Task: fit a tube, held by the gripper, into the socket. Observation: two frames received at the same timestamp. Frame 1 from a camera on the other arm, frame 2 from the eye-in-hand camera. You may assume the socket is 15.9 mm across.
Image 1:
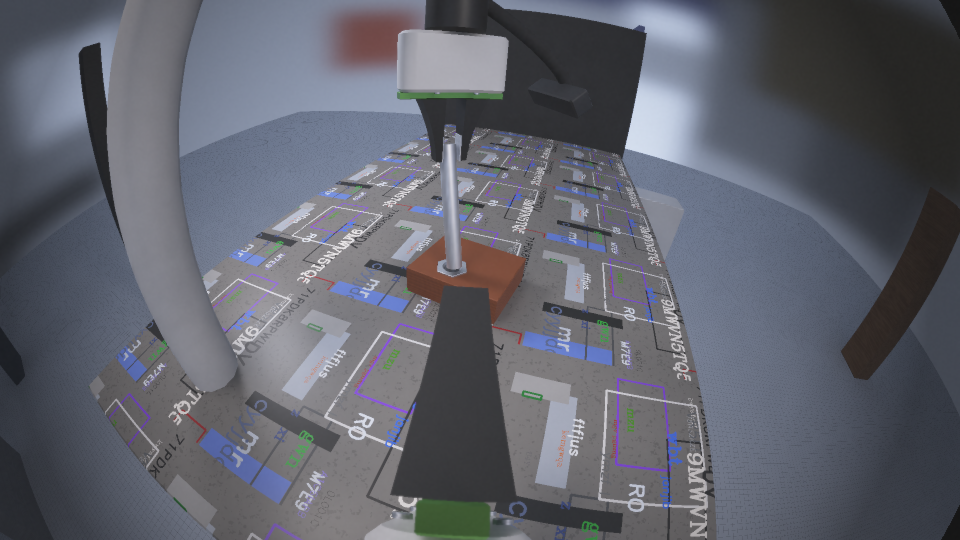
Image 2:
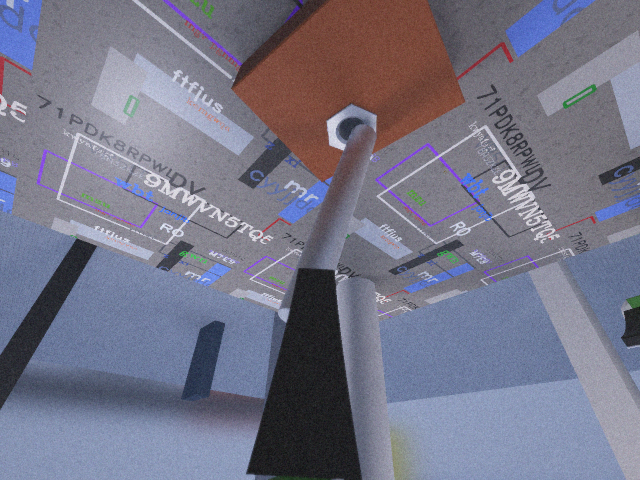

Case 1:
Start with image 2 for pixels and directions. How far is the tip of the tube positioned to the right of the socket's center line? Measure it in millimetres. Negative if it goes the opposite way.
+6.3
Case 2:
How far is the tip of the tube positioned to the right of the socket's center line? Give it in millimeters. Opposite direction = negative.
+6.3
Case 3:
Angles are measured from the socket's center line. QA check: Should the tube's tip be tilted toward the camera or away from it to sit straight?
The tip should be tilted 3° toward the camera.
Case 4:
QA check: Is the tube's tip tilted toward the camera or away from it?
The tip is tilted 3° away from the camera.
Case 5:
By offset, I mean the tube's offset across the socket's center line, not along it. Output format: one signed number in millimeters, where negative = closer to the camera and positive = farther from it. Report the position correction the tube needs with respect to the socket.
-1.7
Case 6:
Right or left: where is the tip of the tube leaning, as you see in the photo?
right
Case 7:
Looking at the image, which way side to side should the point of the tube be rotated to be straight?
Left
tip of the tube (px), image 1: (454, 266)
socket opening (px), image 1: (452, 266)
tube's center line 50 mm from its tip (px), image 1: (451, 216)
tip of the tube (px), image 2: (363, 136)
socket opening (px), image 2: (352, 131)
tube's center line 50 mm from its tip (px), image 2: (343, 193)
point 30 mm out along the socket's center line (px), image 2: (354, 163)
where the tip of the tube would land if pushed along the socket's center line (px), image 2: (362, 132)
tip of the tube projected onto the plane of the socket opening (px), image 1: (454, 270)
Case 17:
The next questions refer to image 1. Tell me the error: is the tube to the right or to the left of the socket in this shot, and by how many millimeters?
To the right, 2.4 millimeters
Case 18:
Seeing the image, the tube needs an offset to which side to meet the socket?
The left
